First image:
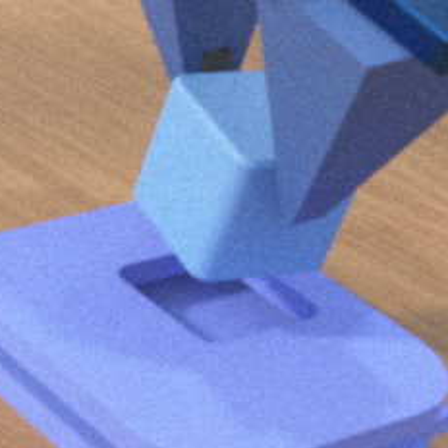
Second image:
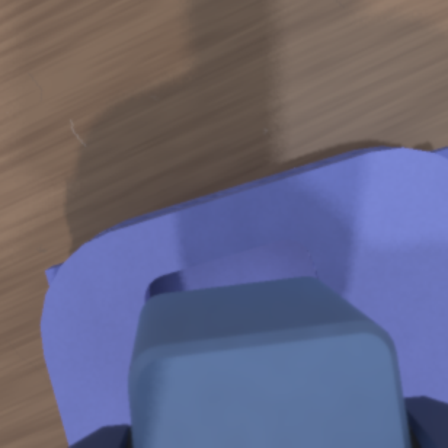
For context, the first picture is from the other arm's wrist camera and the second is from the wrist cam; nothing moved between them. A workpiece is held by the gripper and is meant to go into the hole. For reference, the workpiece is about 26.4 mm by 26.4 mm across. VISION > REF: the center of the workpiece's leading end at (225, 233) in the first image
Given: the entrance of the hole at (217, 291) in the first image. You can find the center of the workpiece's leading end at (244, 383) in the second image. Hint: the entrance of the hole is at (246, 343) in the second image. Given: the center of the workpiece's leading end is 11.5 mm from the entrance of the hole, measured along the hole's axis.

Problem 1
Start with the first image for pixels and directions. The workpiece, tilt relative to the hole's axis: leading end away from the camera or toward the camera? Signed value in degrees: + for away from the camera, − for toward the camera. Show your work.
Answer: Leading end at (225, 233)
20 mm back along its center line: (264, 135)
If it were straight, that would be at (253, 127)
The difference has a component of 4.2 px toward the camera
At about 2.58 px/mm, that's 4.2 / 2.58 = 1.6 mm
Its back end leans asin(1.6 / 20) = 5° that way, so its leading end points away from the camera
Answer: 5
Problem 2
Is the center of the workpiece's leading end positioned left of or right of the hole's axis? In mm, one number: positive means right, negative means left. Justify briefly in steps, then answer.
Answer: Leading end at (225, 233), hole at (217, 291)
Gap along the axis ≈ 11.5 mm
Pushed straight in, it lands at (210, 289)
Its miss has a component of 7.4 px left
Scale that way ≈ 5.78 px/mm
Offset = 7.4 / 5.78 = 1.3 mm
Answer: -1.3
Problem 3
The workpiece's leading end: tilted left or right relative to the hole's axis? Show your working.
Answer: Leading end at (225, 233)
20 mm back along its center line: (264, 135)
If it were straight, that would be at (253, 127)
The difference has a component of 12.9 px right
At about 6.16 px/mm, that's 12.9 / 6.16 = 2.1 mm
Its back end leans asin(2.1 / 20) = 6° that way, so its leading end points left
Answer: left
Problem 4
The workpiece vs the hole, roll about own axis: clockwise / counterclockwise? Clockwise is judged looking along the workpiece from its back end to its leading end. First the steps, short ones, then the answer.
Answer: Across its leading end, its midline runs from (163, 238) to (285, 228)
Matched to the hole, that would run from (171, 246) to (277, 220)
So it's rolled about 11° clockwise
Answer: clockwise
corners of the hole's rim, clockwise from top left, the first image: (109, 269), (224, 239), (328, 313), (210, 347)
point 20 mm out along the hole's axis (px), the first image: (244, 190)
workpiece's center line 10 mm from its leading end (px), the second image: (255, 415)
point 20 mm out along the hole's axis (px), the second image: (249, 403)
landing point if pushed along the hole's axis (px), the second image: (243, 351)
